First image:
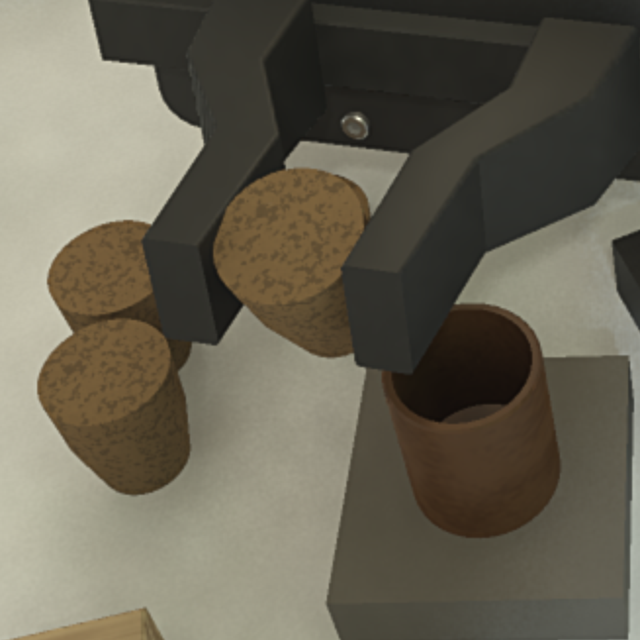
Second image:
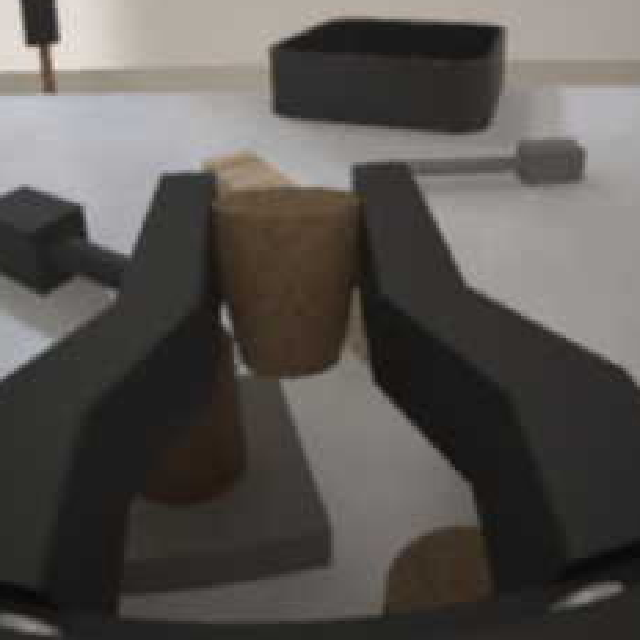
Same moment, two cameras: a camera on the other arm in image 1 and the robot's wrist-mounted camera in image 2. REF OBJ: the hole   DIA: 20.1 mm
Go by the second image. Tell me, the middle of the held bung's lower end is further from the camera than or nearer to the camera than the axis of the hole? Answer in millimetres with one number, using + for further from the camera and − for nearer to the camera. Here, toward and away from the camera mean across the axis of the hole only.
-7.5

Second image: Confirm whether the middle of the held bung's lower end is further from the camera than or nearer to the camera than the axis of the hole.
nearer

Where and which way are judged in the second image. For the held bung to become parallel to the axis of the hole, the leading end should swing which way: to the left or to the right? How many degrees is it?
2.8° right

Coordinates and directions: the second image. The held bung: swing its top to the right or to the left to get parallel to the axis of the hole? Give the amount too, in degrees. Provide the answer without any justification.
2.8° left

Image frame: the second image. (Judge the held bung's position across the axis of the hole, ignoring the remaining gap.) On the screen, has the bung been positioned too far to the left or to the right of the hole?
It has been positioned too far to the right.

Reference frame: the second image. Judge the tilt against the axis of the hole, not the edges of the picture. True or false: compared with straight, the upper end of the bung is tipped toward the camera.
False

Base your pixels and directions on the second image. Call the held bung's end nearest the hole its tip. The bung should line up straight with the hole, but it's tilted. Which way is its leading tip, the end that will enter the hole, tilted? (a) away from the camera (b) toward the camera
b

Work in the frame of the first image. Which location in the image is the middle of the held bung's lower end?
(339, 311)

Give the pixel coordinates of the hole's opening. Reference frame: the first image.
(461, 364)

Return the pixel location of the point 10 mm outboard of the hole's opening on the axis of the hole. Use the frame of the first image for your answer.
(451, 320)

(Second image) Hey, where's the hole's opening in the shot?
(161, 347)

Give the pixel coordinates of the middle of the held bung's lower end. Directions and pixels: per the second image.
(290, 355)

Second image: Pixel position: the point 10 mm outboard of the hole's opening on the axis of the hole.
(152, 296)

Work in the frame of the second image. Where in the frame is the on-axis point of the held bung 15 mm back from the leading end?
(287, 259)

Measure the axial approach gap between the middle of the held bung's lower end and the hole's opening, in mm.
1.9

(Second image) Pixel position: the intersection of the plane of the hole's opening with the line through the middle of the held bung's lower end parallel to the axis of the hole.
(290, 365)

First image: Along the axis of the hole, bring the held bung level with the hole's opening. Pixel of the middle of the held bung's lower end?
(341, 319)

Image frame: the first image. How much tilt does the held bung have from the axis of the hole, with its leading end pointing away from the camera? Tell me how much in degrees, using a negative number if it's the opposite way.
+11.6

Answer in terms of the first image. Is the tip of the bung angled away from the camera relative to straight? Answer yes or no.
yes
